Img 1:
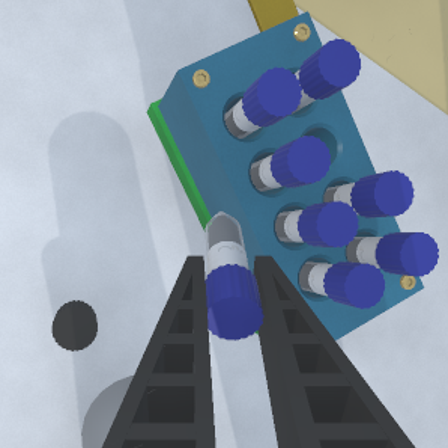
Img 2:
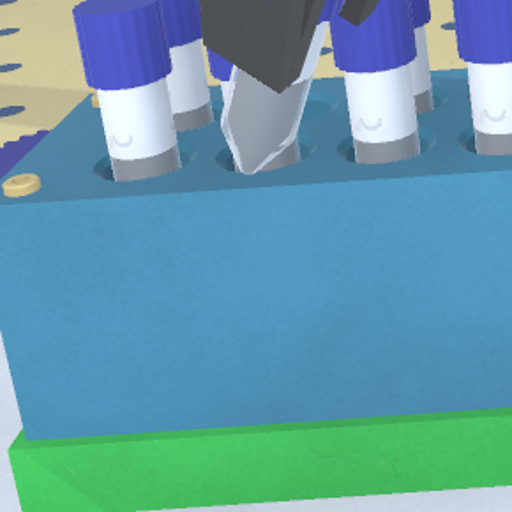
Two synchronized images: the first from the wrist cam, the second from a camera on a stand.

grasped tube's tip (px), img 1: [221, 215]
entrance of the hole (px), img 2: [292, 108]
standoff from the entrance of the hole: 7 mm
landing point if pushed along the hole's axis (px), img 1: [214, 216]
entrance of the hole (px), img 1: [320, 147]
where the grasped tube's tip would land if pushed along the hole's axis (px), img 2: [255, 214]
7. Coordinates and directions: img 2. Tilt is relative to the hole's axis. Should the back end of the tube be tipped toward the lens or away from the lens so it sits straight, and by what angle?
Away from the lens, 30°
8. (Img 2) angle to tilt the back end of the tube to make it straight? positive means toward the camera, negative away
-30°
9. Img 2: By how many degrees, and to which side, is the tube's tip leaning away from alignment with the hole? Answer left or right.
15 degrees, left
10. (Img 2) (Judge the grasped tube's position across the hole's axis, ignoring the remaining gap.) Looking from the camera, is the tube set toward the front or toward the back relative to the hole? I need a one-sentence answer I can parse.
It is set toward the front.
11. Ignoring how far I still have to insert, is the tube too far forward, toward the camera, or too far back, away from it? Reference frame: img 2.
It's too far forward.
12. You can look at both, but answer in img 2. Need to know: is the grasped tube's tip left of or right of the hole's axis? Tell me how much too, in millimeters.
8 mm left
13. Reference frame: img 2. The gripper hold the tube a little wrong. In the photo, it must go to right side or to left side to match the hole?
Right side
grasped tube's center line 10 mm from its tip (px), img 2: [260, 122]
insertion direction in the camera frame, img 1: [-0.21, -0.05, 0.98]
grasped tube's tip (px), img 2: [248, 167]
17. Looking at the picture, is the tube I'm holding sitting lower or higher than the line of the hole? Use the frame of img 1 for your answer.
lower
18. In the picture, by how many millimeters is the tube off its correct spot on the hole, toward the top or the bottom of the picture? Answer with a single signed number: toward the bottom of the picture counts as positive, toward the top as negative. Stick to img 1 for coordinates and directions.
+11 mm
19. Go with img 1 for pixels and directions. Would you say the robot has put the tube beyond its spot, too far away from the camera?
No
